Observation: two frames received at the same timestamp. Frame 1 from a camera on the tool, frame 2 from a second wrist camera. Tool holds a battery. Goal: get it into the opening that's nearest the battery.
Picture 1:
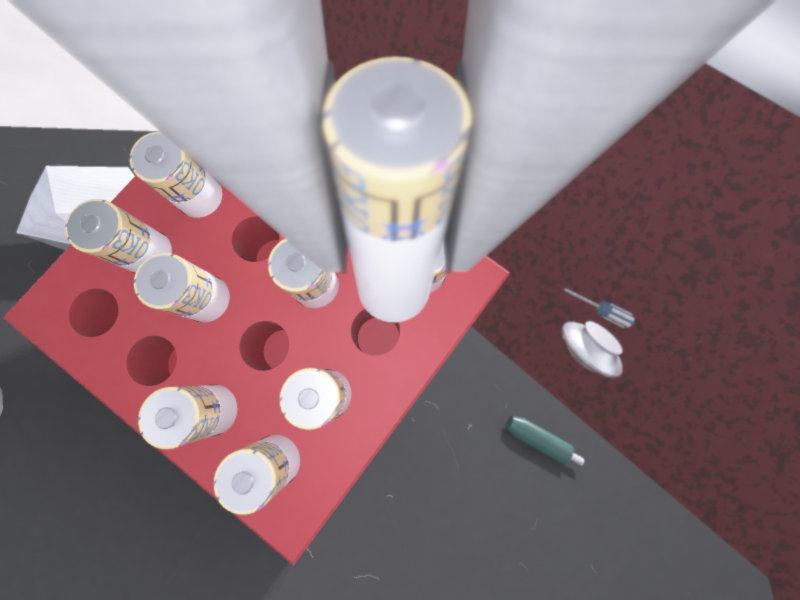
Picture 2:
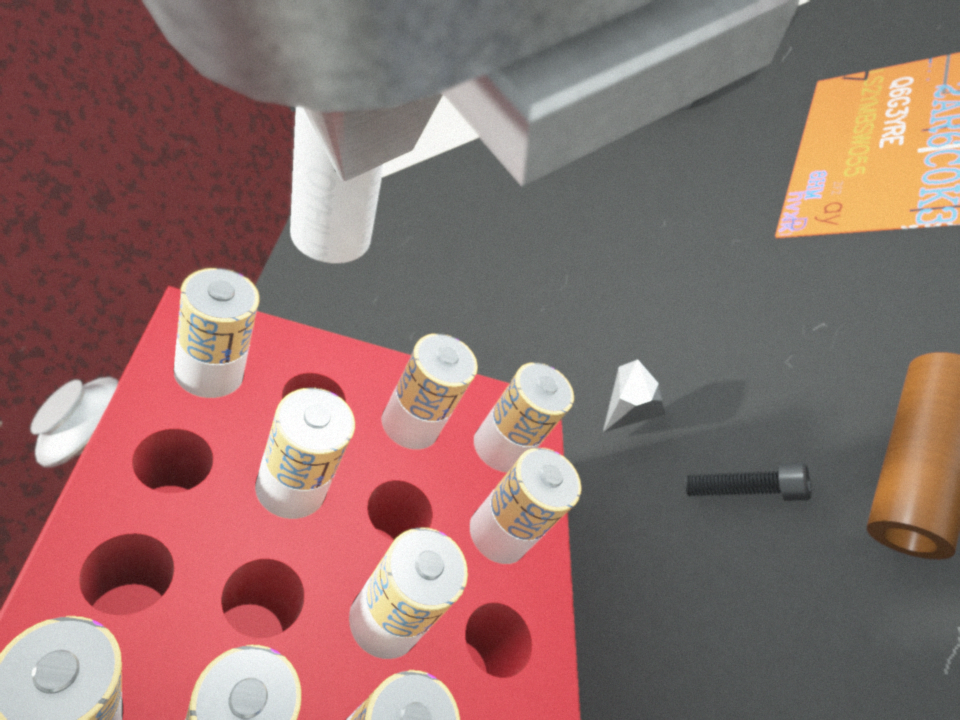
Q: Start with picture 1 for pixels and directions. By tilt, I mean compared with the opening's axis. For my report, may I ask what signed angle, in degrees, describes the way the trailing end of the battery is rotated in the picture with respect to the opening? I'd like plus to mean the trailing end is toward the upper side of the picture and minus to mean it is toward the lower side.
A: +8°
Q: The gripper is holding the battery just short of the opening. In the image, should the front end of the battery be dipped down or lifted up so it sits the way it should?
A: up
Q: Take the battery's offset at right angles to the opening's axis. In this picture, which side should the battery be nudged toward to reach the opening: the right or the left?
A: It should be nudged toward the left.
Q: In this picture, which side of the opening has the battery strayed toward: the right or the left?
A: It has strayed toward the right.
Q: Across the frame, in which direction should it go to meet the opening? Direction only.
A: left
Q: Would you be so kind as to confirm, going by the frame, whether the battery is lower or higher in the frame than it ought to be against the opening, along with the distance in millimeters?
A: Higher, 3.8 mm
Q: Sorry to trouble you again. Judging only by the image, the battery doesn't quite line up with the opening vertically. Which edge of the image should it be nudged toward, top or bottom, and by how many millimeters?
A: Bottom, 3.8 mm
